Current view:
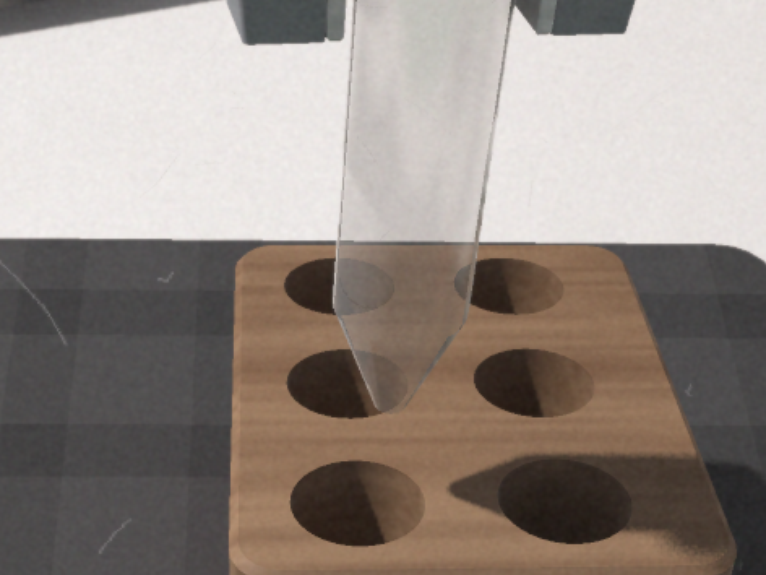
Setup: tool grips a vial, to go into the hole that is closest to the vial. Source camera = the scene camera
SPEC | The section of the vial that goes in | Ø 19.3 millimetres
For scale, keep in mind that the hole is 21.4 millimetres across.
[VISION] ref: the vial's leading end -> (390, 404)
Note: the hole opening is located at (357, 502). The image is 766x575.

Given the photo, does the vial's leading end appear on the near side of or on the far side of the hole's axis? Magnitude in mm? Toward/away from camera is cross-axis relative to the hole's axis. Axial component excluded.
3 mm to the far side
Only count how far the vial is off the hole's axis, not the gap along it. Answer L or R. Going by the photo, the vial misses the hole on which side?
R
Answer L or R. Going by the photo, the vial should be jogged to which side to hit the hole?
L
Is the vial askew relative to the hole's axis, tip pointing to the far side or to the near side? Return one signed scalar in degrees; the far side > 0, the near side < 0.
2
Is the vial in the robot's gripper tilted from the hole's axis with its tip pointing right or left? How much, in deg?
2° left
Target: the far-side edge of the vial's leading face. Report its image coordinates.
(390, 394)
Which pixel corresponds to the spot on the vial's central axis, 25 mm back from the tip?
(405, 258)
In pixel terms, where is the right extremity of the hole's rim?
(425, 505)
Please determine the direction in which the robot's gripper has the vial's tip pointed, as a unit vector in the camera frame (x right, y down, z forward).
[-0.07, 0.71, 0.70]
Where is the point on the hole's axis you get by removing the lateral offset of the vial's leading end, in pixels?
(361, 415)
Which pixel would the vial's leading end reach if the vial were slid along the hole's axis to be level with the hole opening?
(384, 490)
